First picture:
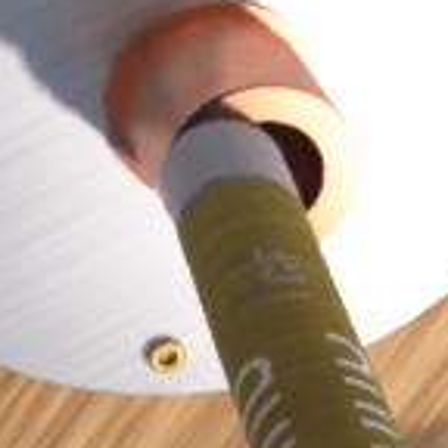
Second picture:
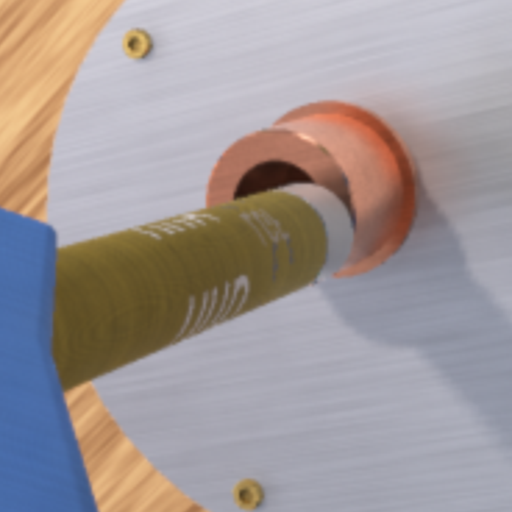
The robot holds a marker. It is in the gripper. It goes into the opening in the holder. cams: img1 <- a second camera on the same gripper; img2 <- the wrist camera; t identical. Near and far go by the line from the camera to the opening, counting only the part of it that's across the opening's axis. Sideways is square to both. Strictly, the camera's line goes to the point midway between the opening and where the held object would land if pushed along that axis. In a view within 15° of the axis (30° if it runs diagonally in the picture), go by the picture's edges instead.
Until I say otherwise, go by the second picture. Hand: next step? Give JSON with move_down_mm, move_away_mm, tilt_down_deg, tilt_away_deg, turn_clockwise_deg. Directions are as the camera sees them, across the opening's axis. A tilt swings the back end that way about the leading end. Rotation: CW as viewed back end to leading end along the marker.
{"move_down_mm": -4.8, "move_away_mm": 3.6, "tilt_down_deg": 1, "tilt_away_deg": 6, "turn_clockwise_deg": 0}
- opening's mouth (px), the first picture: (264, 177)
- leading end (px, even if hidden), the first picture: (221, 170)
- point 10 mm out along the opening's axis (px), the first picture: (287, 213)
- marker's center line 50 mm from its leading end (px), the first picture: (311, 404)
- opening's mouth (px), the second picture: (278, 210)
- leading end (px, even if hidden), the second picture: (307, 231)
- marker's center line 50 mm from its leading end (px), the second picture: (188, 273)
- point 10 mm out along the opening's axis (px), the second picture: (251, 220)
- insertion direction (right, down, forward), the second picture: [0.46, -0.07, 0.89]
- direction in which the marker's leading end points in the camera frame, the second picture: [0.39, -0.01, 0.92]
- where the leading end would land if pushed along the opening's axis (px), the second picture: (309, 231)
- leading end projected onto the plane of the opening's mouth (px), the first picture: (219, 167)
